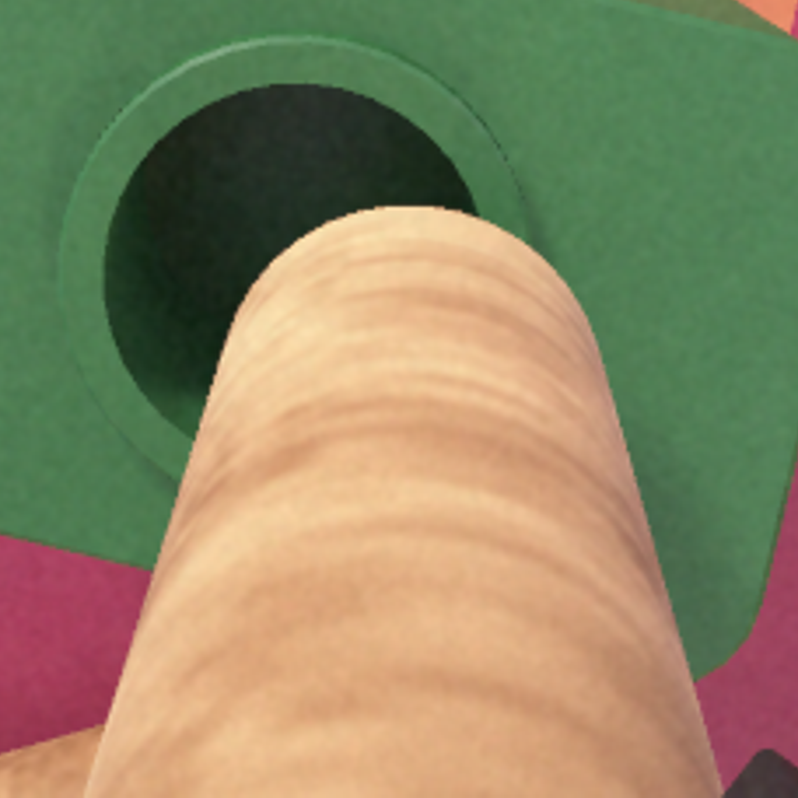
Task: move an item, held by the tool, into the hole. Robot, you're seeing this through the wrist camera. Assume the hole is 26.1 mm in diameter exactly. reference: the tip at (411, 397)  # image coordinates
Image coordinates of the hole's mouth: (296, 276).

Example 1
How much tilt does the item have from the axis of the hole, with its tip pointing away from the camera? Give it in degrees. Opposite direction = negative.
-0.8

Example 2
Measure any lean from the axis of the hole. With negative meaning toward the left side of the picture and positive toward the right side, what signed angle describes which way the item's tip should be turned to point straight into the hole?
-2.5°

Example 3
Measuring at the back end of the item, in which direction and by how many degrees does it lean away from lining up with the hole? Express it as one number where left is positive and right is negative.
+2.5°

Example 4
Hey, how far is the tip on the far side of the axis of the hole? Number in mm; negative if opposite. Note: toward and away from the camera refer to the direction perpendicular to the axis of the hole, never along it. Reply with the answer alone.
5.7

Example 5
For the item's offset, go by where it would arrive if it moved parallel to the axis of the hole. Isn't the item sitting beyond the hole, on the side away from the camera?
Yes
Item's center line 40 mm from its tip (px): (405, 759)
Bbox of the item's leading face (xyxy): [220, 207, 603, 588]
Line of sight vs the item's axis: 20.6°
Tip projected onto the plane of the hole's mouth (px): (407, 359)
